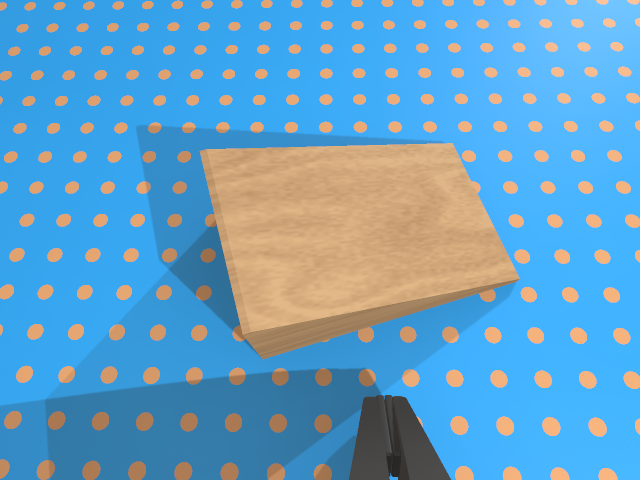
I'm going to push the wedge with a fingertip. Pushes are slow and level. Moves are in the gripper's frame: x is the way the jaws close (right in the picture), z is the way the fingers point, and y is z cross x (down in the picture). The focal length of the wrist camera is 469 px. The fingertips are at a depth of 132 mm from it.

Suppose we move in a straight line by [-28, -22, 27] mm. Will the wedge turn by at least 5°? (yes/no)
yes

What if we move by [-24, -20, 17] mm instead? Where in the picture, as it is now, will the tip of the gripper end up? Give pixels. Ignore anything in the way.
[298, 313]
